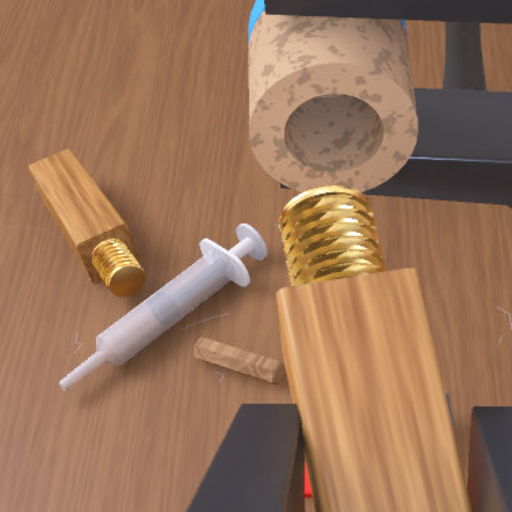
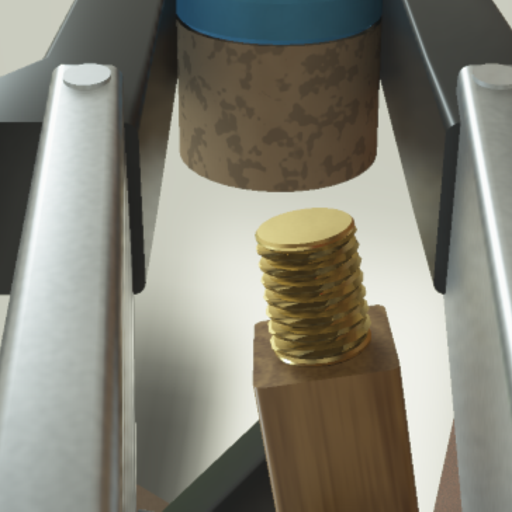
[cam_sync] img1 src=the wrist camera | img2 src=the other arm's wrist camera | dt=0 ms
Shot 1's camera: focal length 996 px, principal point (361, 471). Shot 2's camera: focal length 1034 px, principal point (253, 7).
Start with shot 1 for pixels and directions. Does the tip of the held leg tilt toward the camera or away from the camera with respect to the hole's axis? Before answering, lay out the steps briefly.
If it were straight, the held leg would be seen about 46° from end-on
It's seen about 55° from end-on
Its tail end leans 55 - 46 = 9° away from the camera, so its tip points toward the camera
Answer: toward
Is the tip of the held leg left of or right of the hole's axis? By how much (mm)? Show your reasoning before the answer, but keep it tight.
Tip at (324, 212), hole at (334, 134)
Gap along the axis ≈ 13.9 mm
Pushed straight in, it lands at (321, 153)
Its miss has a component of 14.1 px left
Scale that way ≈ 5.81 px/mm
Offset = 14.1 / 5.81 = 2.4 mm
Answer: left, 2.4 mm
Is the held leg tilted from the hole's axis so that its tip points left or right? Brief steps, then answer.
Tip at (324, 212)
50 mm back along its center line: (384, 490)
If it were straight, that would be at (339, 473)
The difference has a component of 45.0 px right
At about 6.84 px/mm, that's 45.0 / 6.84 = 6.6 mm
Its tail end leans asin(6.6 / 50) = 8° that way, so its tip points left
Answer: left
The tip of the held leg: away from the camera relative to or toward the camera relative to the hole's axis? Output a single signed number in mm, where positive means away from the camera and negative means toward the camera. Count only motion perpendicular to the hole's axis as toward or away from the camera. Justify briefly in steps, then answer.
Shot 1: tip at (324, 212), hole at (334, 134)
Shot 2: tip at (304, 225), hole at (278, 147)
Let g be the gap along the axis, d the offset away from shot 1's camera, and s the offset to the right in shot 1
s ≈ -2.4 mm
In shot 1 it looks 12.3 mm out along the axis: 0.67 g + 0.74 d + 0.01 s = 12.3
In shot 2 it looks 11.7 mm out along the axis: 0.91 g + 0.41 s = 11.7
Solving: g = 13.9 mm, d = 4.0 mm
Answer: 4.0
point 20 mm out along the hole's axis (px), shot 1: (339, 222)
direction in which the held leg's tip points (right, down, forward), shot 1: [-0.19, -0.92, 0.34]
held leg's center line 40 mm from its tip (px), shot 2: (341, 464)
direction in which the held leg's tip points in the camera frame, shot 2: [-0.15, -0.98, -0.15]
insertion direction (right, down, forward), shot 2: [0.00, -0.96, -0.28]
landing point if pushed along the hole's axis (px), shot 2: (305, 141)
